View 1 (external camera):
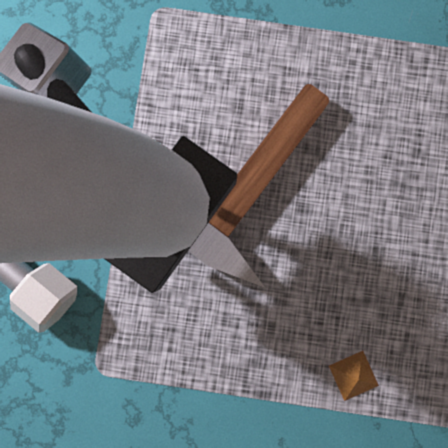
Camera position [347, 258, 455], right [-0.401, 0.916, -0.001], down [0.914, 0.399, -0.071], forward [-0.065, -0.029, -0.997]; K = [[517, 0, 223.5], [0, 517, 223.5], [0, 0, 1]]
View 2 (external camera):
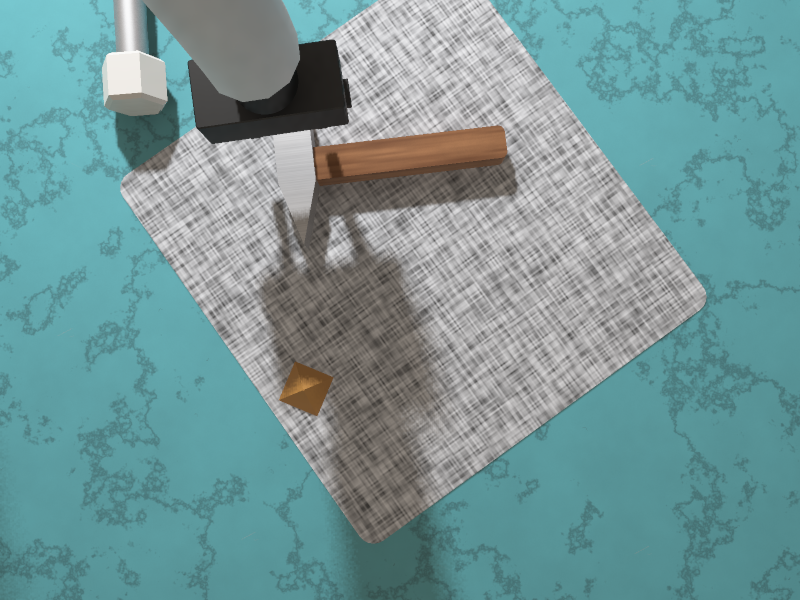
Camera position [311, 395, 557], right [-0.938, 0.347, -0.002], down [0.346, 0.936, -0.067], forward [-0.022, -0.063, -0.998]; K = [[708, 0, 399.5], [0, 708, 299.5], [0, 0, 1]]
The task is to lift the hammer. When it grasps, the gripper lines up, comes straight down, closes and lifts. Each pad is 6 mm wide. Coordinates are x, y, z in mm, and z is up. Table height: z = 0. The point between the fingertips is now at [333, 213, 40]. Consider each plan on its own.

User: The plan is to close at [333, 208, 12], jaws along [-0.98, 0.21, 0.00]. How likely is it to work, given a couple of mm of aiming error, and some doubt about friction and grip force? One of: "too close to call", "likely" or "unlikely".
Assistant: likely

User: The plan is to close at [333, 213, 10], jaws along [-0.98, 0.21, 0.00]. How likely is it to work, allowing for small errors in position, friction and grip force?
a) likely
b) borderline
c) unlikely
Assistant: a

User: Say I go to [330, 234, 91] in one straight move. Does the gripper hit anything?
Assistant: No.

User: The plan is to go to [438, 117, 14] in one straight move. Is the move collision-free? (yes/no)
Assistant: no

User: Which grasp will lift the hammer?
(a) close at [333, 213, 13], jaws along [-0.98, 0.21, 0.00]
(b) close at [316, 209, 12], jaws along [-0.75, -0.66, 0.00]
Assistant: (a)

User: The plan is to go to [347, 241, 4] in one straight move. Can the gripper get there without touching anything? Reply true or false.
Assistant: false

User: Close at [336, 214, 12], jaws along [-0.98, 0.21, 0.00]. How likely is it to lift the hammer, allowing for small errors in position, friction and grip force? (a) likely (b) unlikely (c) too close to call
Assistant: a
